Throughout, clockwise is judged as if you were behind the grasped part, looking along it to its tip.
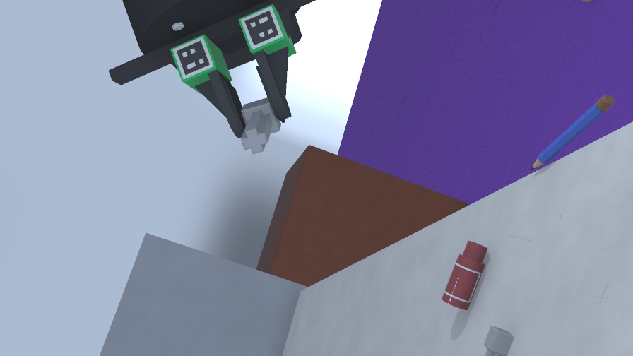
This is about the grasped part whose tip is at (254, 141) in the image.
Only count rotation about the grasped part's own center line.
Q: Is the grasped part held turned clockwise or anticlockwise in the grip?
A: Anticlockwise
